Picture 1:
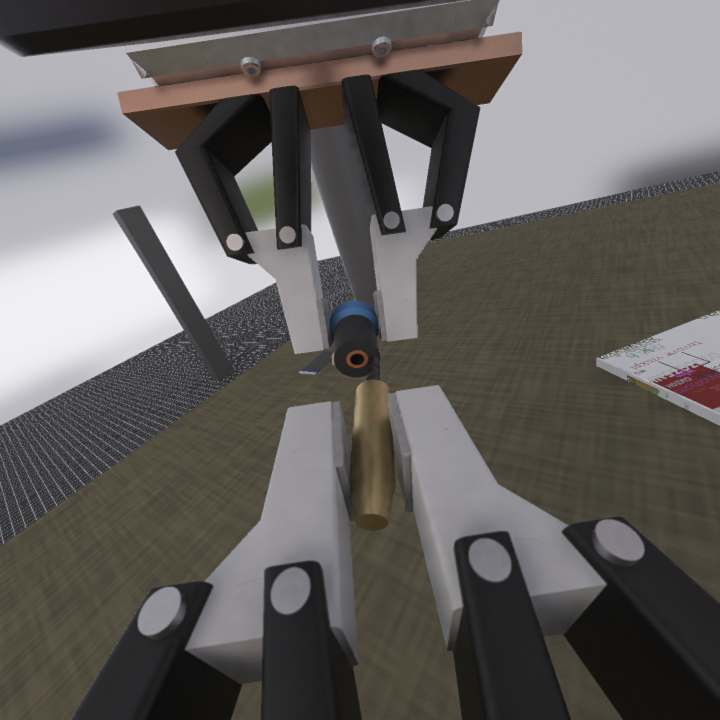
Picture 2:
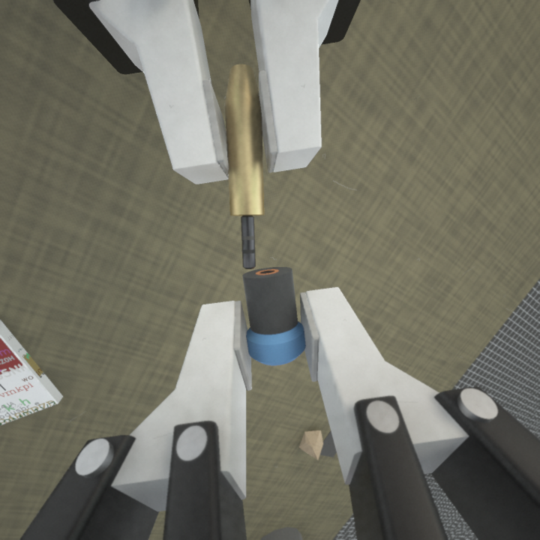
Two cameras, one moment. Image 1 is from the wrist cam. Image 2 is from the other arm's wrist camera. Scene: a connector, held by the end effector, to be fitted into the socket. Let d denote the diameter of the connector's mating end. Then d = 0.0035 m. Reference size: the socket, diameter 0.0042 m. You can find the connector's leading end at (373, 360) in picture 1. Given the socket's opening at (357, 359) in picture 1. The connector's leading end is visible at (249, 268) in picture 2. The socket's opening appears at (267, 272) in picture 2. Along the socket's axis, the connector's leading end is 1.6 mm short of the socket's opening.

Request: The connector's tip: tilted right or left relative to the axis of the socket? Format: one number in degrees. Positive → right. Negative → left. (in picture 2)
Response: -6
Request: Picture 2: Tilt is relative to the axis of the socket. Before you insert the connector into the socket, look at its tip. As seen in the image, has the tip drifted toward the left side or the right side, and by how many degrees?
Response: The left side, 6 degrees
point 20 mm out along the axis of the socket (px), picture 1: (361, 407)
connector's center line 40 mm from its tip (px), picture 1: (372, 487)
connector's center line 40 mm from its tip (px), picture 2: (243, 103)
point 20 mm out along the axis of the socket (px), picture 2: (257, 196)
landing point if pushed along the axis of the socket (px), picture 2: (250, 274)
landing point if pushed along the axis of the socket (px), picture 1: (373, 356)
